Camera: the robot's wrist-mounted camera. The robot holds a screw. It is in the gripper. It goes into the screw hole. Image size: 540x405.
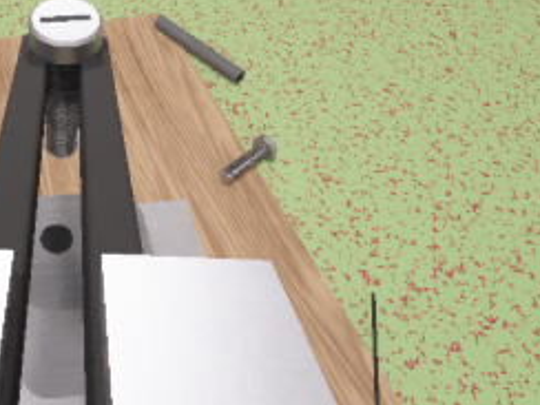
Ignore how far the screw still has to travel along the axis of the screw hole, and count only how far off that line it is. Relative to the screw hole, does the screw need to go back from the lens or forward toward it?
Forward toward the lens, 12.1 mm.
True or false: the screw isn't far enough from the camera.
False
